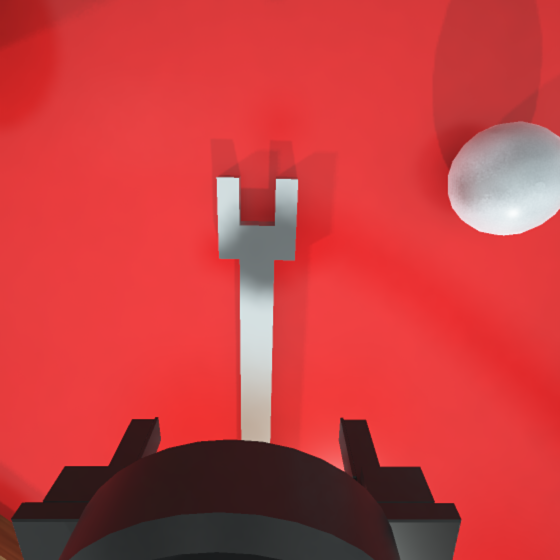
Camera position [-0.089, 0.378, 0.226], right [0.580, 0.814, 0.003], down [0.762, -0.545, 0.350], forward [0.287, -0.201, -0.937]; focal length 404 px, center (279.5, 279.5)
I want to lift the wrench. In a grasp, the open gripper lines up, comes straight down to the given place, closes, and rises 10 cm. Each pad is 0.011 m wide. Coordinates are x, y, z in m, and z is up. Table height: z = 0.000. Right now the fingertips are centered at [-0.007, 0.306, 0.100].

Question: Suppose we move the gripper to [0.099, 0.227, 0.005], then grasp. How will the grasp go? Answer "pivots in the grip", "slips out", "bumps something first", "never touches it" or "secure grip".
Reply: pivots in the grip
